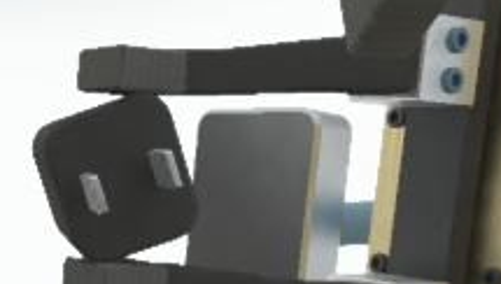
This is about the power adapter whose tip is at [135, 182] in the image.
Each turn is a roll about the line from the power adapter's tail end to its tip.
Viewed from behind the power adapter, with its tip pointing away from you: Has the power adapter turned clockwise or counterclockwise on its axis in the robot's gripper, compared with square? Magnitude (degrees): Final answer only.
clockwise, 22 degrees

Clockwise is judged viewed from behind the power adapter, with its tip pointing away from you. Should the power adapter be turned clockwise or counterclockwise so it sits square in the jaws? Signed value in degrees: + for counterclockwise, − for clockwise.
22

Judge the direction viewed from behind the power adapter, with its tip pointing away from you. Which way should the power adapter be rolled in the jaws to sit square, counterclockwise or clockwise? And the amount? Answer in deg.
counterclockwise, 22 degrees

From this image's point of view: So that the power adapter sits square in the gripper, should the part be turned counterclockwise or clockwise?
clockwise
